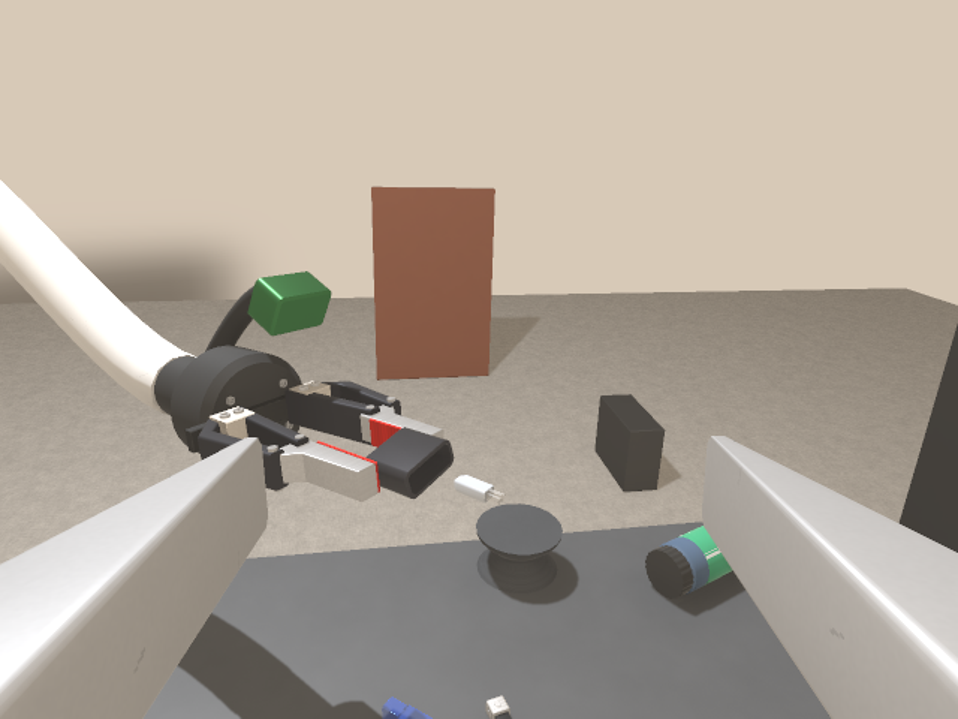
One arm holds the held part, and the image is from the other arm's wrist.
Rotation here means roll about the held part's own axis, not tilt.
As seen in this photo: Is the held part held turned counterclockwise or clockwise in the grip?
Counterclockwise
